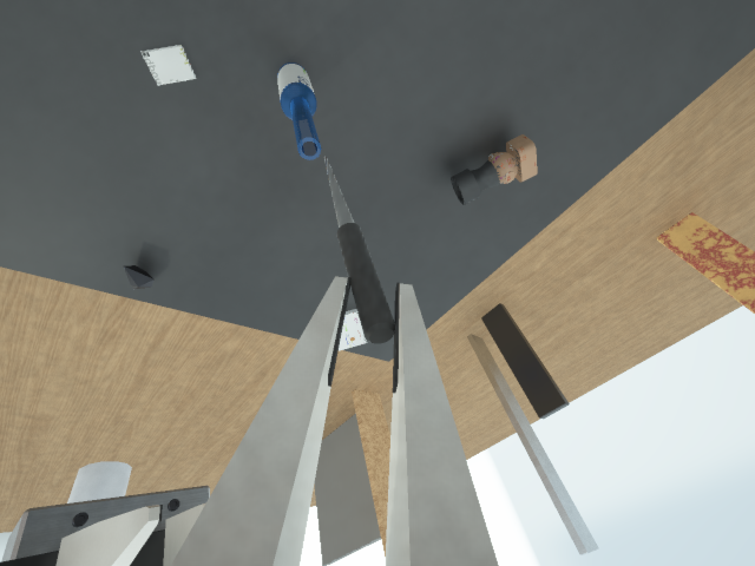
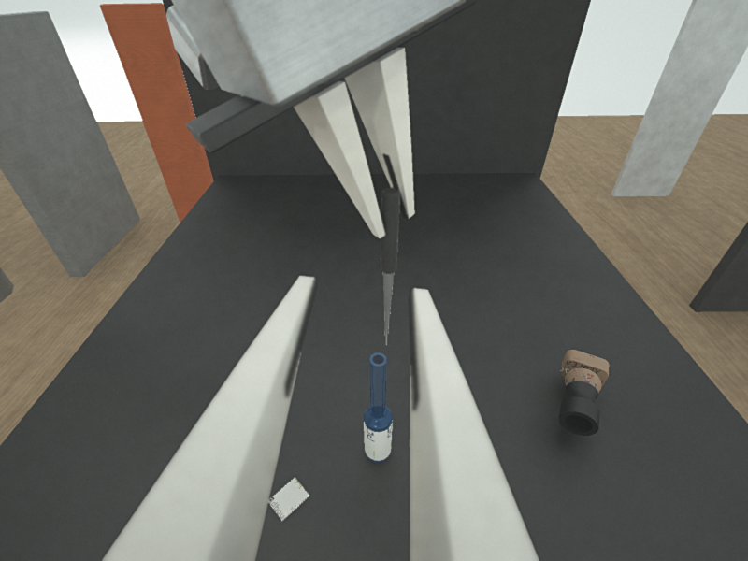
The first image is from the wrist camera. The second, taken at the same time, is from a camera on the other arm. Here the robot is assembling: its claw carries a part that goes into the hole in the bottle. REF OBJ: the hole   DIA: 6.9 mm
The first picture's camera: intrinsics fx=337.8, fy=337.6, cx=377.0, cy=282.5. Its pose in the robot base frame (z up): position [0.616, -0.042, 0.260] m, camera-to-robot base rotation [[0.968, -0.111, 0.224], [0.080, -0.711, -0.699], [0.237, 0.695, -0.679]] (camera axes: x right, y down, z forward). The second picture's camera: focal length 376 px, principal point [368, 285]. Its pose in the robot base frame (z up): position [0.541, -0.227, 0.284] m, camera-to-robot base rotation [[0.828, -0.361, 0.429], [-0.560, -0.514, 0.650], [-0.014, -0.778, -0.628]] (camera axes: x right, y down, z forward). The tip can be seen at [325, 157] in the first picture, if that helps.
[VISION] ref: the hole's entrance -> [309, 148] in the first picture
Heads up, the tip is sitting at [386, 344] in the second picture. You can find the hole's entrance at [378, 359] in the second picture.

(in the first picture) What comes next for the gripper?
Move the part 5.7 mm left and 1.1 mm toward the camera. Then push it straight in.
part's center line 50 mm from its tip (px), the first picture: [346, 223]
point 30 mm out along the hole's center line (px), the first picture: [317, 181]
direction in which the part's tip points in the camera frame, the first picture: [-0.24, -0.69, 0.68]
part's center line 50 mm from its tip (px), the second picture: [388, 277]
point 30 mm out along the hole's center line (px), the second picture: [378, 323]
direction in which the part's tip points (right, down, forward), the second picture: [0.01, 0.78, 0.62]
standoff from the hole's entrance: 9.2 mm
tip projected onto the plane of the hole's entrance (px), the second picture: [385, 355]
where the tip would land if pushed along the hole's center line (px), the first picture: [322, 148]
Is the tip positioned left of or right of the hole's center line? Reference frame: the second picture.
right
